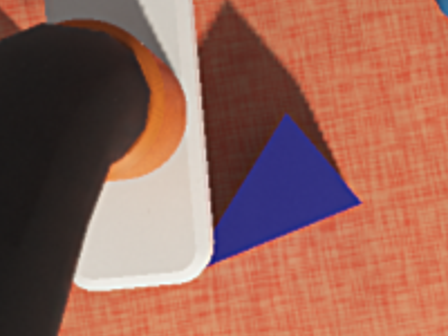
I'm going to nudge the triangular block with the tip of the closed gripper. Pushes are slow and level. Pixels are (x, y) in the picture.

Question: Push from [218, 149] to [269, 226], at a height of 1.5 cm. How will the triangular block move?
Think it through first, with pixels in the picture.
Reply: In the picture, it goes mostly down.
The center of mass is at [278, 195].
The push's line passes left of the center of mass.
Pushing down, left of the center of mass, turns it counterclockwise.
Answer: It slides, and turns counterclockwise by about 40° (seen from above).
